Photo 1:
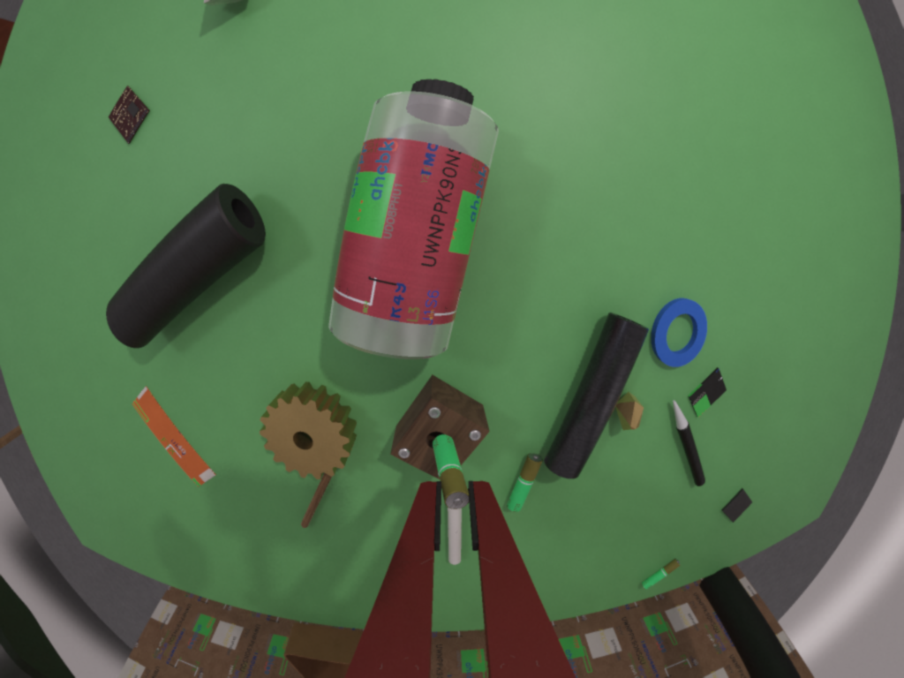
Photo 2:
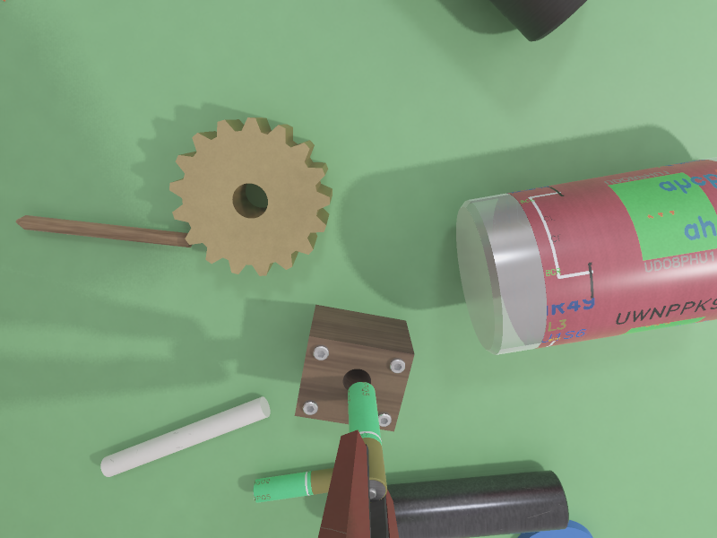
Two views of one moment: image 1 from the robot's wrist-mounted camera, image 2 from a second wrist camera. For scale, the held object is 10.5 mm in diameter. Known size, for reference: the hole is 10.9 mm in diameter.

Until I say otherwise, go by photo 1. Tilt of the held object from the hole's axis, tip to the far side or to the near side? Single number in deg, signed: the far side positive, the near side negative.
0

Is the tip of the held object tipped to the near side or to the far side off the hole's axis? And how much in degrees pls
0 degrees

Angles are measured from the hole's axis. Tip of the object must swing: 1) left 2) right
2

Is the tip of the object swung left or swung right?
It's swung left.
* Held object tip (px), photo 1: (442, 442)
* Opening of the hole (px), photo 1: (436, 440)
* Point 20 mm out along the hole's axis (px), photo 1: (436, 463)
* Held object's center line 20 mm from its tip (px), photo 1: (448, 466)
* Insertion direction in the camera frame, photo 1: [-0.03, -0.29, 0.96]
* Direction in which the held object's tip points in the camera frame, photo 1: [-0.15, -0.29, 0.95]
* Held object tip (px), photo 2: (361, 392)
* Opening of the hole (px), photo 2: (357, 381)
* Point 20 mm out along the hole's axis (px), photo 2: (357, 413)
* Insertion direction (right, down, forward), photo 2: [-0.02, -0.31, 0.95]
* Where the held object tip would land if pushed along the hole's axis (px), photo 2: (361, 387)
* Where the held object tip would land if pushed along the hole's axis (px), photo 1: (442, 439)

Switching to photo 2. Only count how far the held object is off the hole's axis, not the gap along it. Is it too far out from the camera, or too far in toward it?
Too far out from the camera, 2.8 mm.

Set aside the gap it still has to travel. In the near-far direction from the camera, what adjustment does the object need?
Move it nearer the camera.

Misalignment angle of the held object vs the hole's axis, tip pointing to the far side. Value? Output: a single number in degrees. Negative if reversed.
-6

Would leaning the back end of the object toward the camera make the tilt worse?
No
